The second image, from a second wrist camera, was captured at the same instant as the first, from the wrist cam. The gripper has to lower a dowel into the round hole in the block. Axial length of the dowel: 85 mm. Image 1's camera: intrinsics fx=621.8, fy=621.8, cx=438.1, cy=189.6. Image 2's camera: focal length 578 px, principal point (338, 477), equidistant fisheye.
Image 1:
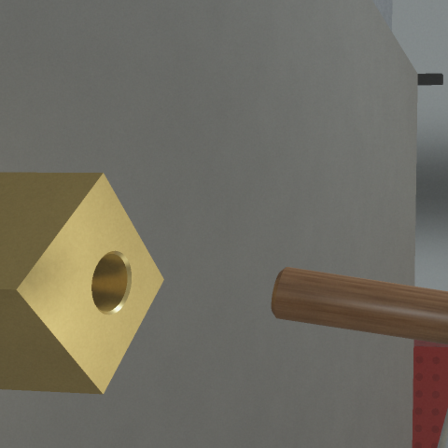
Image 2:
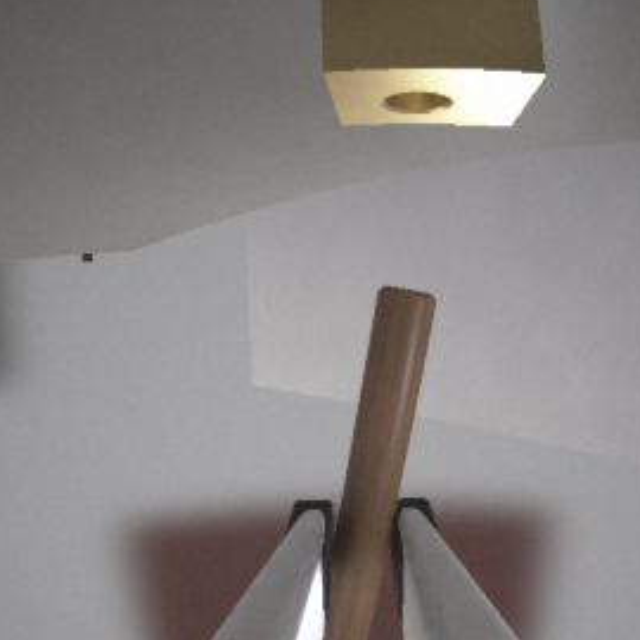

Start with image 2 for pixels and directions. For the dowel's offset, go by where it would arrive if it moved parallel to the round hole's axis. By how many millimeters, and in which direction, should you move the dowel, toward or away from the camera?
0.9 mm toward the camera
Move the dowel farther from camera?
No
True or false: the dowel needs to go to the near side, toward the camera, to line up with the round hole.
True
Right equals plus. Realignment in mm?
3.1 mm
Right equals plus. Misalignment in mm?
-3.1 mm
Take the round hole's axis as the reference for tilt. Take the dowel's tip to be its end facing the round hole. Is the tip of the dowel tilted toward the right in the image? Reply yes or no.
yes
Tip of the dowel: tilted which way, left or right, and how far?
11° to the right
